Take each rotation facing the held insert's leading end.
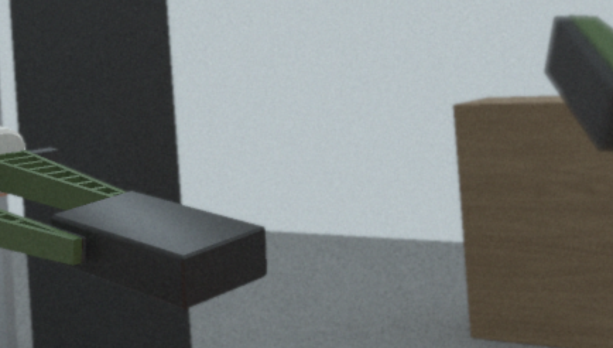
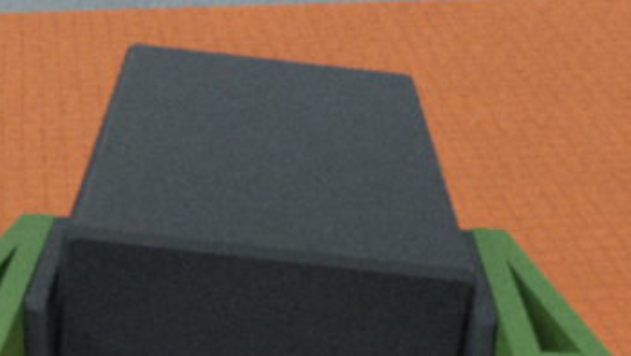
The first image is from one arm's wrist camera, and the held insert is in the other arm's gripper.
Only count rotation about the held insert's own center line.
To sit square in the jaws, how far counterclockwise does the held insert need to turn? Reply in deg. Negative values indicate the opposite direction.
-5

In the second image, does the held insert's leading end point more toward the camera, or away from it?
Away
